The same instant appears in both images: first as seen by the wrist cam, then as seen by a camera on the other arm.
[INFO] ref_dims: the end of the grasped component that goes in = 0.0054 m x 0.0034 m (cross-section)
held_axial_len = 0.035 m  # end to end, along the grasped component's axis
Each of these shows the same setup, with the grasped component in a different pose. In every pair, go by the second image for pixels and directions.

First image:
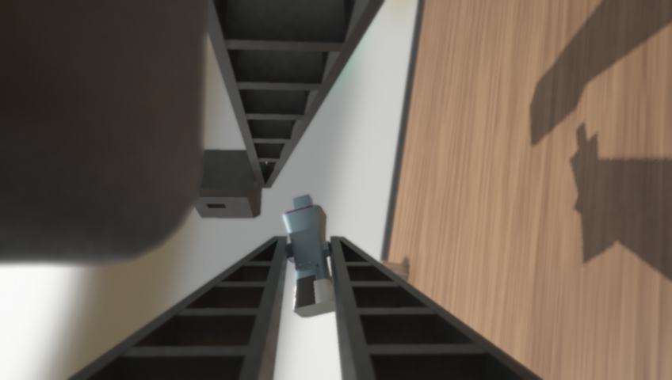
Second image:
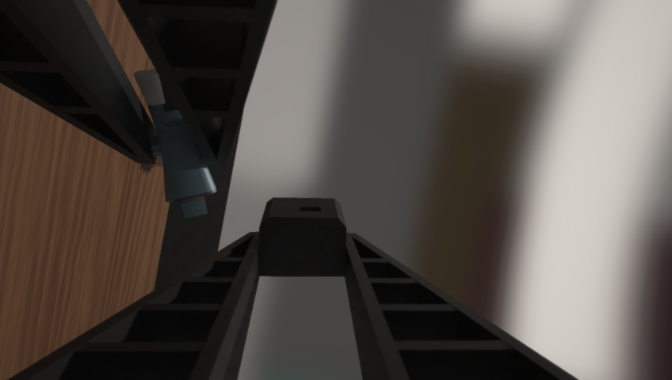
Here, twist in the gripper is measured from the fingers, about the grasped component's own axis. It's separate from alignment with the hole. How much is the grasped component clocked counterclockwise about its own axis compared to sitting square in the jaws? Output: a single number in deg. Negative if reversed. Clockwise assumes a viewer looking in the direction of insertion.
18
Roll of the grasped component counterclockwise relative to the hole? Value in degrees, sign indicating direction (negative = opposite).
17
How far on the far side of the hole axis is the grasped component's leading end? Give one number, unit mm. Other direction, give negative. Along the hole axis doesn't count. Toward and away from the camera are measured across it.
-10
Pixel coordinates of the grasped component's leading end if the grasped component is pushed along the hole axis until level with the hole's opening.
[195, 221]

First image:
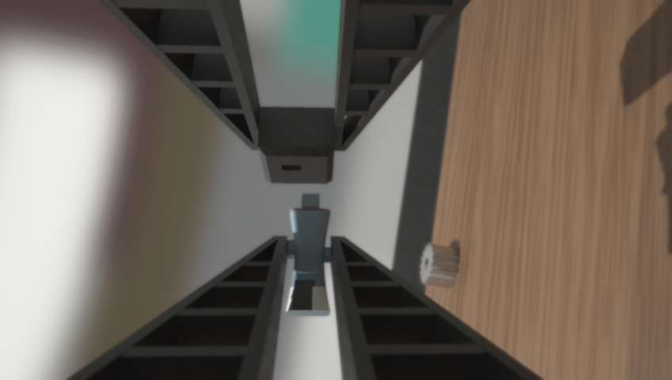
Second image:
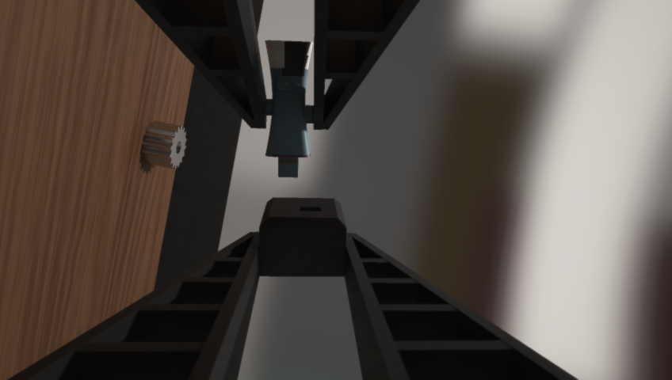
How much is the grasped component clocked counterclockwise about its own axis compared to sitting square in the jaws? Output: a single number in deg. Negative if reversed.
0
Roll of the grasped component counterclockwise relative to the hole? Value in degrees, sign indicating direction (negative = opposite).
-1
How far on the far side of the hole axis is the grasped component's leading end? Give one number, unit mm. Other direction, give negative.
0
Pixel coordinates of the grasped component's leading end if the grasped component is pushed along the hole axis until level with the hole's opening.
[288, 208]

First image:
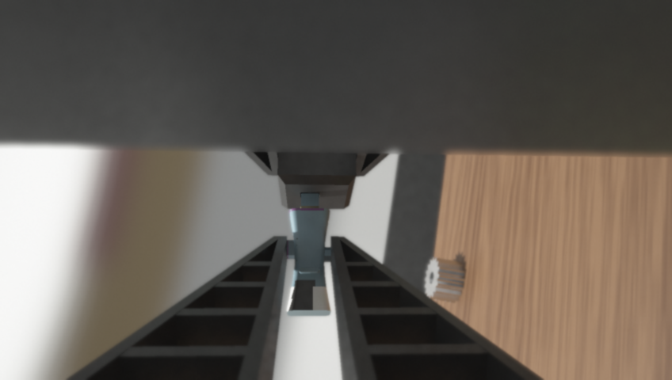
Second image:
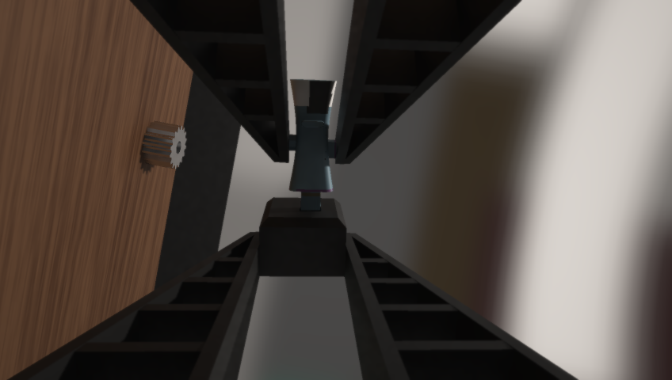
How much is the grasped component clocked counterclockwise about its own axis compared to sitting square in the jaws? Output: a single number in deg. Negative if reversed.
0
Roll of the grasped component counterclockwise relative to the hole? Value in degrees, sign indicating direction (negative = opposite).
0
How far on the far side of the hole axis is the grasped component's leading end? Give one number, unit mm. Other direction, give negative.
0
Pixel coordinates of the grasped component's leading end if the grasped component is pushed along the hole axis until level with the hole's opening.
[310, 209]

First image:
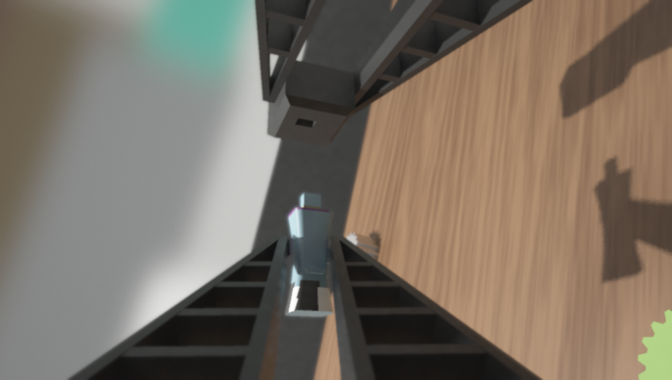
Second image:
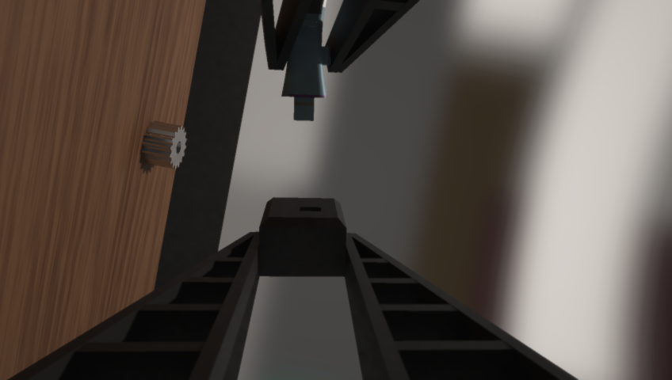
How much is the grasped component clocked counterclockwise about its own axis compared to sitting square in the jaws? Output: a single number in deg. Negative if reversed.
-17
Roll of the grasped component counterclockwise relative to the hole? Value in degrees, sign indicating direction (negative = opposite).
1
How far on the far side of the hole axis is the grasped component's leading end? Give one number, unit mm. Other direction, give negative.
2
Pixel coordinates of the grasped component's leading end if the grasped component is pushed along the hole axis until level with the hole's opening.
[302, 207]

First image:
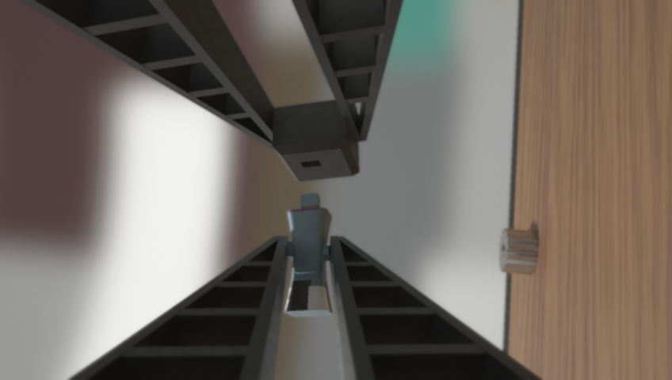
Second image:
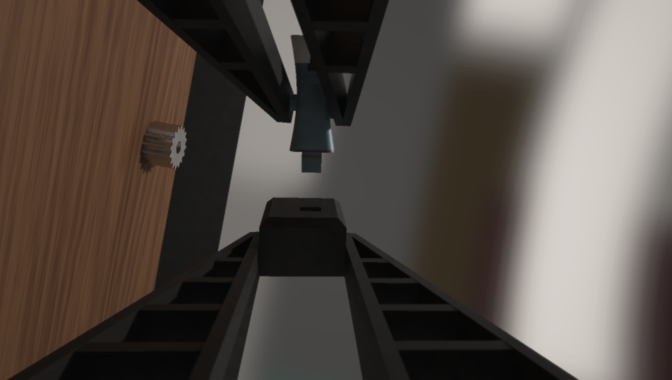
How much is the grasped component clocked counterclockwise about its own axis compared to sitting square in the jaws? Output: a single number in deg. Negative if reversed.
15
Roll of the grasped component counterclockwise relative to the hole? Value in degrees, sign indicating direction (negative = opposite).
0
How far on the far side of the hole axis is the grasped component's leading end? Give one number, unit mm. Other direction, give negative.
0
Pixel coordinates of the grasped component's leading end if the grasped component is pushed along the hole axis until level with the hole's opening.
[310, 209]
